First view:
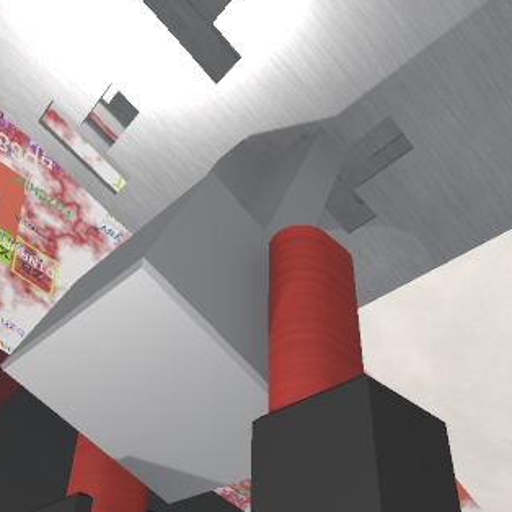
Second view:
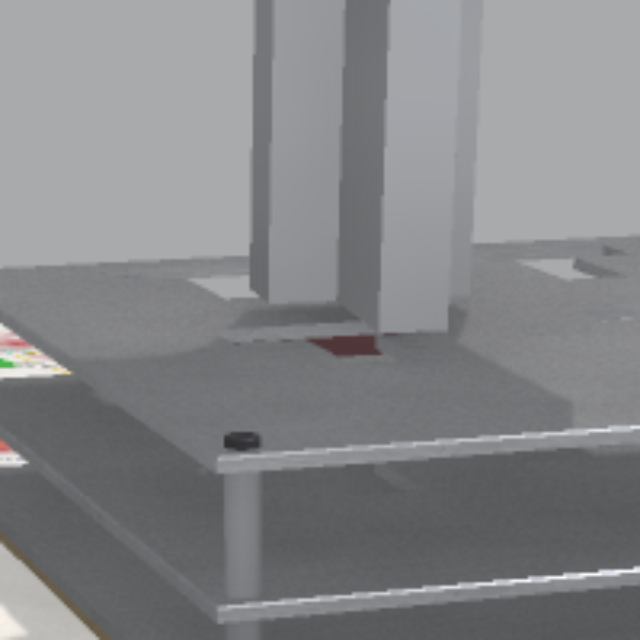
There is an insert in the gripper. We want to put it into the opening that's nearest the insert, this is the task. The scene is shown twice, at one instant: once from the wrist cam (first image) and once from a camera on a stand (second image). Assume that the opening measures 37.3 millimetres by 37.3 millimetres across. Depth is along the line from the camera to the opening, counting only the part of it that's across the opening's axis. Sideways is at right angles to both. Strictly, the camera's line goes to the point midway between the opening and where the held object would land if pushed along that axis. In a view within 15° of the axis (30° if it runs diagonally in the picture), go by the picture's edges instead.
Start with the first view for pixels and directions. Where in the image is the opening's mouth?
(355, 166)
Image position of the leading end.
(291, 172)
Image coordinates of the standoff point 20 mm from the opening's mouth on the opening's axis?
(341, 196)
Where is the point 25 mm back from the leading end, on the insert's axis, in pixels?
(271, 207)
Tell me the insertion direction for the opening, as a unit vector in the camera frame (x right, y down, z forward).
[0.31, -0.67, 0.67]
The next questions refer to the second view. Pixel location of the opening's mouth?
(351, 342)
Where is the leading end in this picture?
(380, 307)
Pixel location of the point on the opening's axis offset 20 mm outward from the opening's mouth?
(353, 220)
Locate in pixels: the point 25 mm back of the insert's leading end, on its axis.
(385, 161)
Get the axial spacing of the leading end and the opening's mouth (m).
0.0023
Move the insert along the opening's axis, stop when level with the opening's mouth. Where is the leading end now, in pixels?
(380, 320)
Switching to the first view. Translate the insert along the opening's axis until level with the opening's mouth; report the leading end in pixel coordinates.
(293, 169)
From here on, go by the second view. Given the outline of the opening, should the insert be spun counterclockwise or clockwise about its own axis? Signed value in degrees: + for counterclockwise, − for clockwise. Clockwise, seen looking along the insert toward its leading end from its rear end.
3
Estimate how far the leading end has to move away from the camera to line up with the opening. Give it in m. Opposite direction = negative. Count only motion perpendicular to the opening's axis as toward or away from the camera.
-0.0210
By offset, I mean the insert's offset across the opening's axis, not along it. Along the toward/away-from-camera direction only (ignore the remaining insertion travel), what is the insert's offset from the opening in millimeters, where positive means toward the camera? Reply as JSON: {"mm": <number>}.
{"mm": -21.0}
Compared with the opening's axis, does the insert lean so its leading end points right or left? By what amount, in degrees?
1° left
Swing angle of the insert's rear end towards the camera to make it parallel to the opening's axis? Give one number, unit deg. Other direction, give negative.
-3
